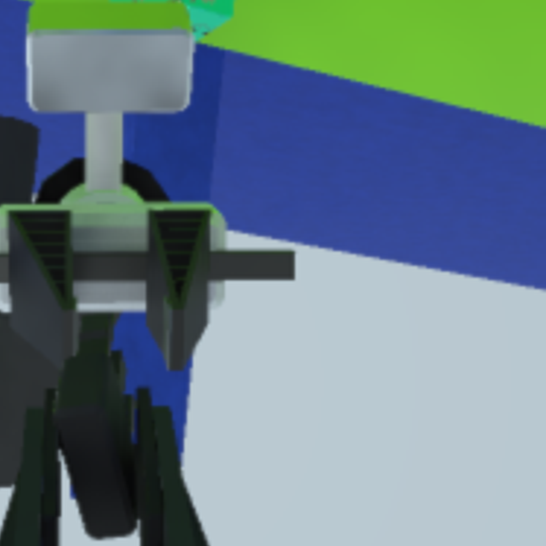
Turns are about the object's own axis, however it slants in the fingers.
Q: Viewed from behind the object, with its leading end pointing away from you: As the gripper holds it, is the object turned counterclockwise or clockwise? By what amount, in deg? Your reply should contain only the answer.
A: counterclockwise, 13 deg
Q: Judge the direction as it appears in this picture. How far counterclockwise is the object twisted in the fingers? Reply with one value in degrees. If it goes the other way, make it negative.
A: 13
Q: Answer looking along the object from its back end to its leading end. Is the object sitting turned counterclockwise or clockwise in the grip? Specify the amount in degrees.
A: counterclockwise, 13 deg
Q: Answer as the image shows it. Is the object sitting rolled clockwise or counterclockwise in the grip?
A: counterclockwise
